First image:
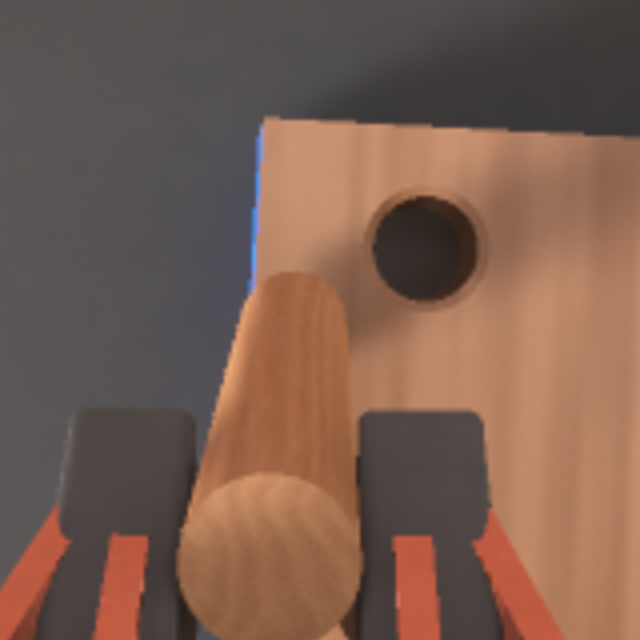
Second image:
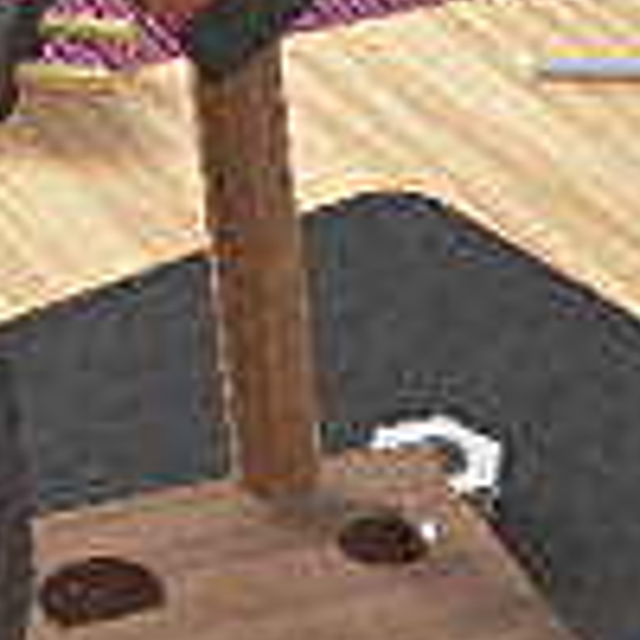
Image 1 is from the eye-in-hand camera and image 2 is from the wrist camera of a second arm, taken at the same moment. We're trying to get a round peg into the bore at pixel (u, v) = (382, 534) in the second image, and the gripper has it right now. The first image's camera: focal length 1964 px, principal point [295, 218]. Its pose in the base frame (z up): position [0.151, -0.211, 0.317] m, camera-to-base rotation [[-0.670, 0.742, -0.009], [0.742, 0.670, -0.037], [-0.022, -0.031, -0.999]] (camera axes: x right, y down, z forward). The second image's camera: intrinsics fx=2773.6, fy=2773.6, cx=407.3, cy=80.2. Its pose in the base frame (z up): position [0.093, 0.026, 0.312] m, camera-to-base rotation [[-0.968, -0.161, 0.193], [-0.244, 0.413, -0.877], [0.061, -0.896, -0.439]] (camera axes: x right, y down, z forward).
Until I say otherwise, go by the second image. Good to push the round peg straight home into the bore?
No. Tilt the round peg's tail end 7 deg right and 4 deg away from the camera, pivoting on its leading end. Shift the round peg 11.3 mm right and 7.1 mm towards the camera. Then guide it straight in.
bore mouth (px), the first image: [426, 248]
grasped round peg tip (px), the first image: [294, 323]
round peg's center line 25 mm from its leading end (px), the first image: [288, 377]
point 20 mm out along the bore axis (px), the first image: [437, 244]
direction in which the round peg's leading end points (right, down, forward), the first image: [0.02, -0.11, 0.99]
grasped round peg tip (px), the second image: [278, 472]
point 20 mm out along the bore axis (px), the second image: [394, 371]
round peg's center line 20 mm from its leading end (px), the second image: [261, 316]
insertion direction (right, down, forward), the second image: [-0.06, 0.90, 0.44]
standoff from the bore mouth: 2.2 mm
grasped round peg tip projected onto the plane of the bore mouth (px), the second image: [277, 489]
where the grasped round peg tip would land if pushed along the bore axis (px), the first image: [294, 322]
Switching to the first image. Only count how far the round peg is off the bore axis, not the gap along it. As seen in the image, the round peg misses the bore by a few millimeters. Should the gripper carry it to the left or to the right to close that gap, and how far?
To the right, 11.7 mm
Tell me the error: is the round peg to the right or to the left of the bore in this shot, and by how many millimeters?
To the left, 11.7 millimeters
